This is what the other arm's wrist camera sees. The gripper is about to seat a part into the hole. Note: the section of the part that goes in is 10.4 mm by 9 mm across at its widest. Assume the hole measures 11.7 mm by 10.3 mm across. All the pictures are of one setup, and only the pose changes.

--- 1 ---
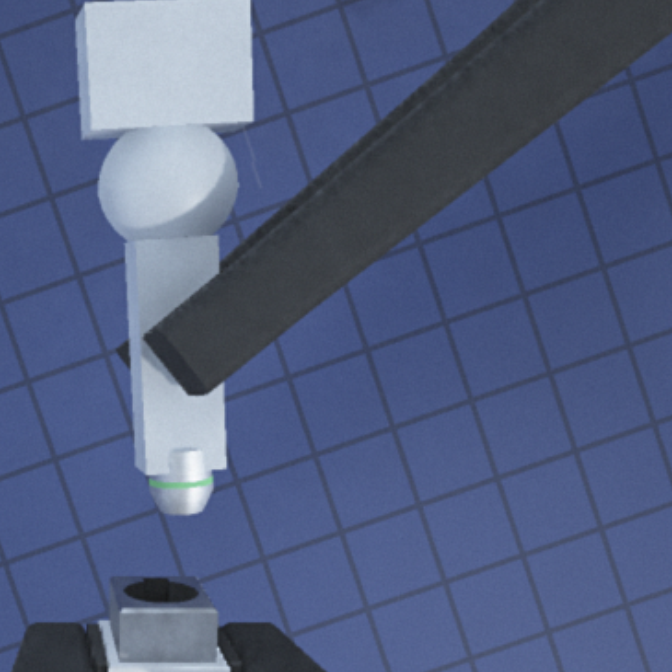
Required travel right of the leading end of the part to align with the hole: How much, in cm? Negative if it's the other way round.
-0.3
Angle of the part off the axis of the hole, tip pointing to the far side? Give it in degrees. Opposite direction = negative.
1
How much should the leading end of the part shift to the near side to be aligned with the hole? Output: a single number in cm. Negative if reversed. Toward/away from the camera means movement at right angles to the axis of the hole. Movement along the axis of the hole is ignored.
0.9
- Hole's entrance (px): (161, 591)
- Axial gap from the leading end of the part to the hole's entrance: 1.0 cm

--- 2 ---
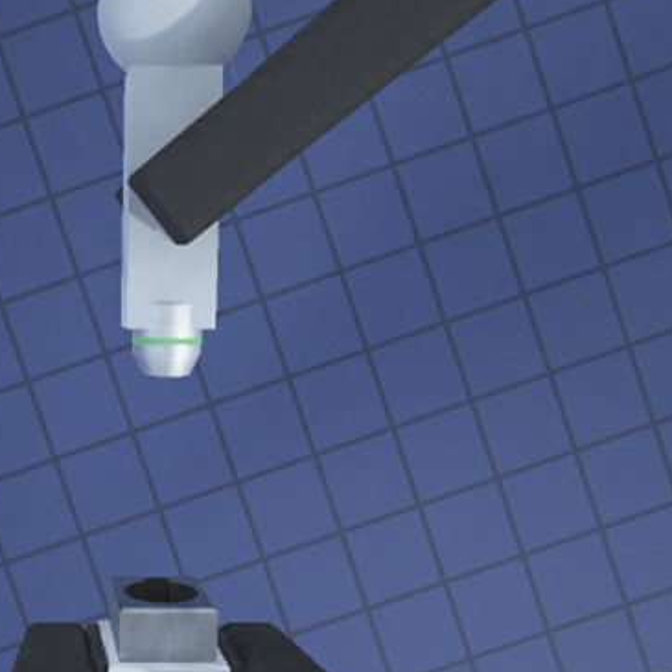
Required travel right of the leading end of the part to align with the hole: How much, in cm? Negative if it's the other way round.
0.0
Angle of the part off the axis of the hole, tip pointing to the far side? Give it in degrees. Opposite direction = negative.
0
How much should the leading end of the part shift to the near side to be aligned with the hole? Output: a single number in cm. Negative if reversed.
0.0
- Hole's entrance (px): (161, 591)
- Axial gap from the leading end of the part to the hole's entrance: 3.0 cm

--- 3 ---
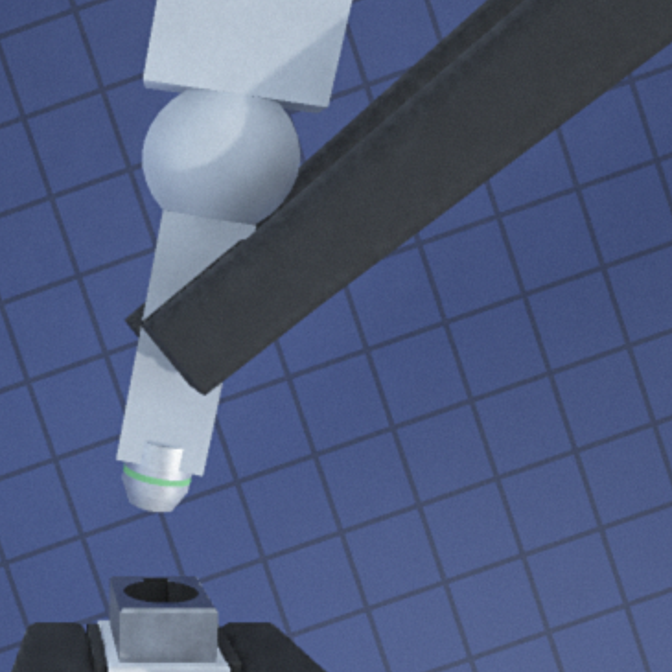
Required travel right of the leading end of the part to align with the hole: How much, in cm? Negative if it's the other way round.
0.2
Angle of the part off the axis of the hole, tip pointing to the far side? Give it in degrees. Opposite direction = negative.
5
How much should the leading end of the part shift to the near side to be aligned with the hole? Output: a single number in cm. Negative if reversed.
0.0
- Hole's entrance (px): (161, 591)
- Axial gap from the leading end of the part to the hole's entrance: 1.2 cm

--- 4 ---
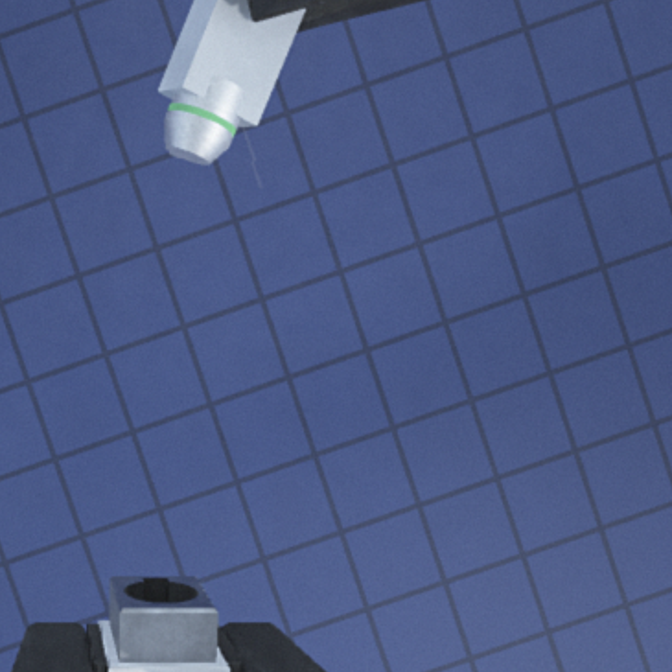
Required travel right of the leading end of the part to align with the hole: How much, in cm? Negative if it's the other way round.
-0.2
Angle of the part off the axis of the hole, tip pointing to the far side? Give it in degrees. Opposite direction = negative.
-4
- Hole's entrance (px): (161, 591)
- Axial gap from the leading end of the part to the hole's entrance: 5.8 cm

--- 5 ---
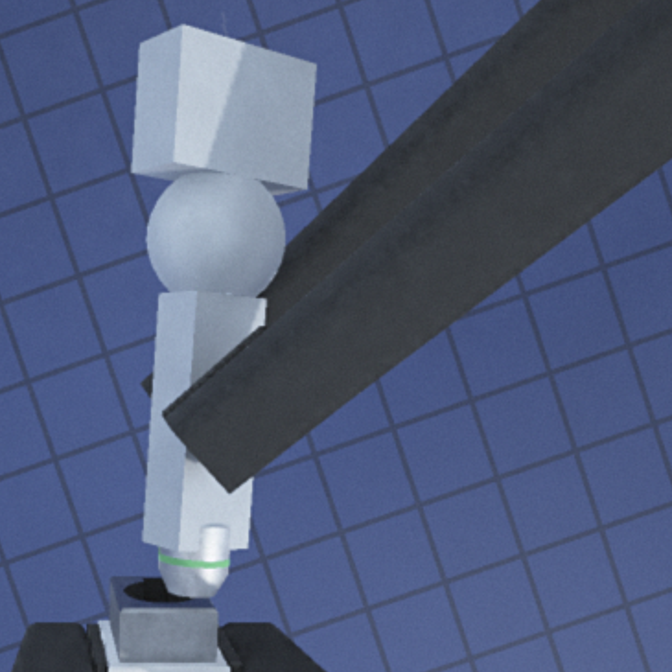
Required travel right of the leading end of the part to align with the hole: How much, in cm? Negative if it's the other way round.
-0.4
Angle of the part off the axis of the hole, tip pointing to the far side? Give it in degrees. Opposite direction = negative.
-6
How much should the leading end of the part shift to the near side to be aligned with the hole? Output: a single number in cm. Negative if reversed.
-0.7
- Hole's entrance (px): (161, 591)
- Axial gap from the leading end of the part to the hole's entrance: 0.2 cm

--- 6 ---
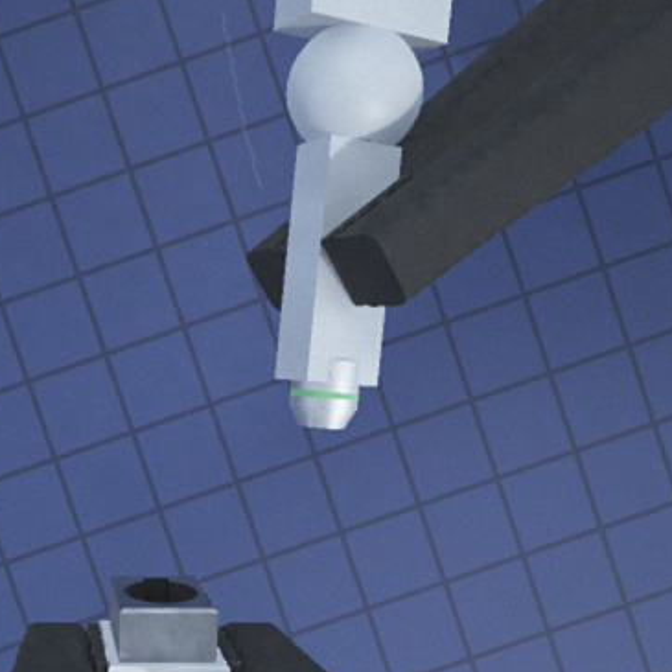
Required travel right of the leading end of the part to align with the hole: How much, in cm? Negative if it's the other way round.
-2.1
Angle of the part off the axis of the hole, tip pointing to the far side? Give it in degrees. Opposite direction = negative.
-5
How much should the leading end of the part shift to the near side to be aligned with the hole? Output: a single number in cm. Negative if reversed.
1.0
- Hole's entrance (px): (161, 591)
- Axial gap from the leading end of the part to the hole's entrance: 2.2 cm

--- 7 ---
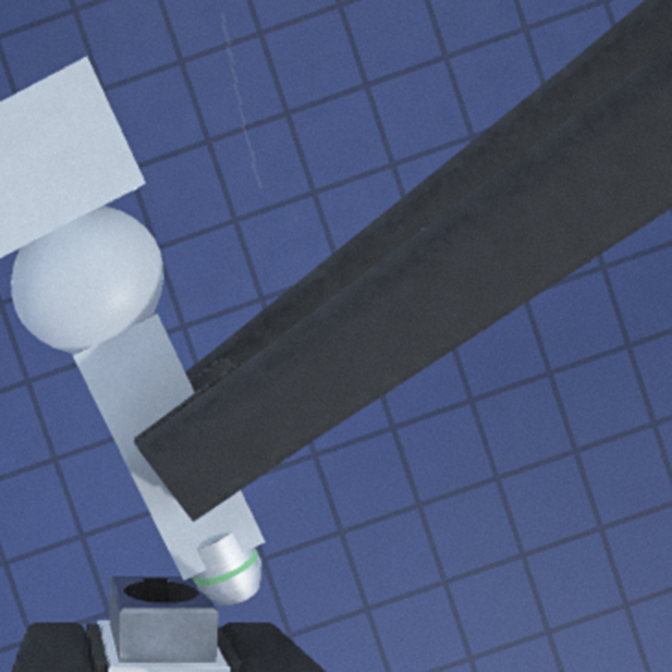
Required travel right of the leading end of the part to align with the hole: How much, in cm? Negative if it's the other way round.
-1.0
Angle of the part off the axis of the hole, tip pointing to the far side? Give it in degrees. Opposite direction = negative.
7
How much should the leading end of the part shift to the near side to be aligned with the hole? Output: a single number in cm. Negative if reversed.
-0.4
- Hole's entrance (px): (161, 591)
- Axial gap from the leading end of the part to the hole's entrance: 0.2 cm

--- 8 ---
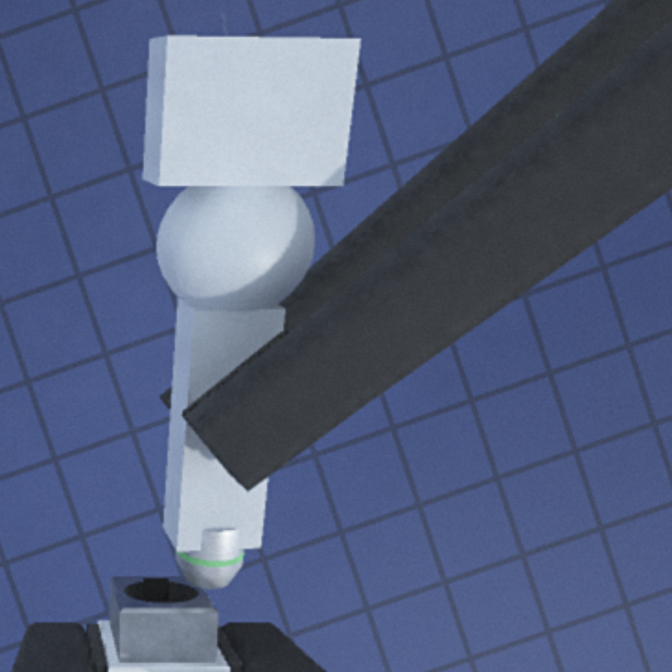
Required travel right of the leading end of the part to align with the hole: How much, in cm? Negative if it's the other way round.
-0.6
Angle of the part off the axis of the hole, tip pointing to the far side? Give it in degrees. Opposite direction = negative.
11
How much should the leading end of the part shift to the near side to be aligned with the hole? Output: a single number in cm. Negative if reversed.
0.1
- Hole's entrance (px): (161, 591)
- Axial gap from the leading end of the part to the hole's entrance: 0.2 cm
